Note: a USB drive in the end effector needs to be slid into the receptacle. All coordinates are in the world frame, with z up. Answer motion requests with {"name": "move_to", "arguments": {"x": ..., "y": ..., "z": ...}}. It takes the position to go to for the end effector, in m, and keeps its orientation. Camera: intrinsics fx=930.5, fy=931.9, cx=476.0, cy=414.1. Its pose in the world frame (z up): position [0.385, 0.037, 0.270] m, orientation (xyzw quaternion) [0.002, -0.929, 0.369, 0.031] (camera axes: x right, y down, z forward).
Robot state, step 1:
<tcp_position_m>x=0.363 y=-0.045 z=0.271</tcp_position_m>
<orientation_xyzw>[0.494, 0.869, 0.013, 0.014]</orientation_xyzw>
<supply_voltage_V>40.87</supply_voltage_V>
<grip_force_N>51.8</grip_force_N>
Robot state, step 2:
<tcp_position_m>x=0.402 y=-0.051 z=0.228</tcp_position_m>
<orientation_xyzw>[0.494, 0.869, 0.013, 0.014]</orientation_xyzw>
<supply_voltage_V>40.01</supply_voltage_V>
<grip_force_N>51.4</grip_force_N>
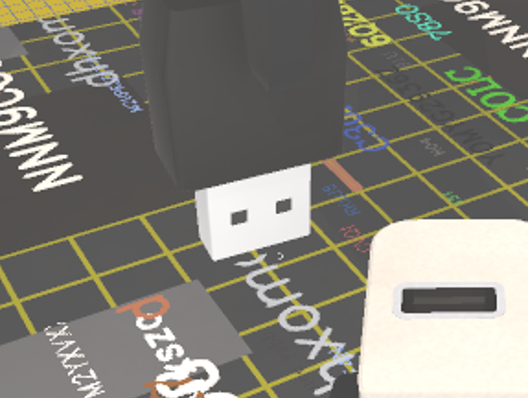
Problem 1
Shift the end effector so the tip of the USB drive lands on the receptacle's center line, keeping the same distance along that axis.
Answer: {"name": "move_to", "arguments": {"x": 0.380, "y": -0.056, "z": 0.229}}
